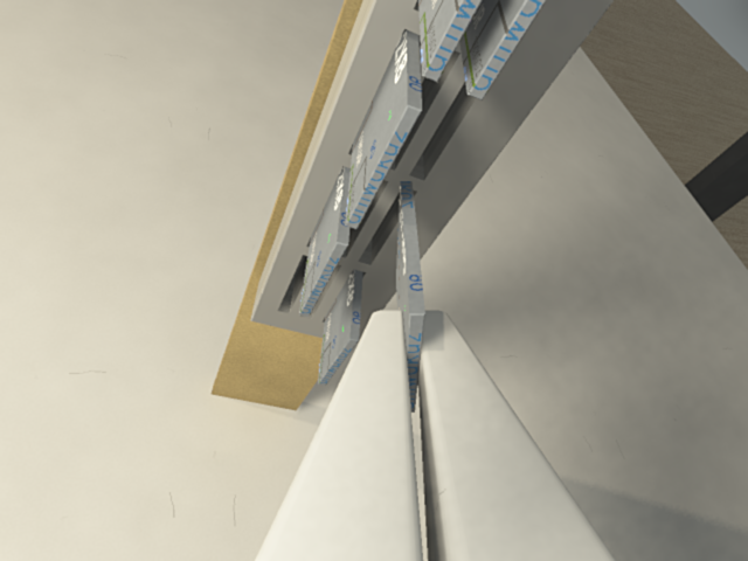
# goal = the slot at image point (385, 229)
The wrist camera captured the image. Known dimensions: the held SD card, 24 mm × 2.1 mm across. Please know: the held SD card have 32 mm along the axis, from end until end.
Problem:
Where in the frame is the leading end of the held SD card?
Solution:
(403,233)
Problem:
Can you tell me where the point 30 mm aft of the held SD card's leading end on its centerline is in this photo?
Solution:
(411,358)
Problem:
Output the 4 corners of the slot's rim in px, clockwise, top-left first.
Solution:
(402,186), (417,191), (370,265), (357,261)
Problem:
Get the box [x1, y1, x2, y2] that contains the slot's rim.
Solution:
[357, 186, 417, 265]
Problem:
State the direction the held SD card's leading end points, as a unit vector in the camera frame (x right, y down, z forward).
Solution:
[0.00, -0.69, 0.72]
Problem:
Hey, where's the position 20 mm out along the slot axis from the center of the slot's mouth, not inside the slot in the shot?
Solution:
(383,303)
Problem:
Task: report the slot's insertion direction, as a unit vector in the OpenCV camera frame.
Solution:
[0.03, -0.78, 0.62]
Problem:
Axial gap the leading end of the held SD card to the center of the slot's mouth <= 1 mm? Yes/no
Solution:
no
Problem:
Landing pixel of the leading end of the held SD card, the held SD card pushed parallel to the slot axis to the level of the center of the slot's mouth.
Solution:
(403,200)
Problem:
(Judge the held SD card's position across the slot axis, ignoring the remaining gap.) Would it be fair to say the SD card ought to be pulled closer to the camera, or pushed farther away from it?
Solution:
pushed
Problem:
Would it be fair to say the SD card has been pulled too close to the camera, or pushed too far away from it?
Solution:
pulled
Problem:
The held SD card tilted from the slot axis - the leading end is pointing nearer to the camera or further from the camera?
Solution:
further
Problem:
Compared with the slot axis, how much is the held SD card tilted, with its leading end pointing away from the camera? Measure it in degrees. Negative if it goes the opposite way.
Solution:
7.7
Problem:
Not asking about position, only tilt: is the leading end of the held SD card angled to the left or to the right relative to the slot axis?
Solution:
left
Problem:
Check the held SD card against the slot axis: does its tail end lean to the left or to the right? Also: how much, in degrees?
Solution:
right, 2.1°
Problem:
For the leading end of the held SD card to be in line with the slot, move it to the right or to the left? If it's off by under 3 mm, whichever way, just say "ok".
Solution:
left
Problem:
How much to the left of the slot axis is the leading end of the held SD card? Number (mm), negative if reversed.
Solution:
-4
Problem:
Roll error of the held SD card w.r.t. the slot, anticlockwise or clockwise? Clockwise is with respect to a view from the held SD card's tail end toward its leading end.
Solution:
anticlockwise
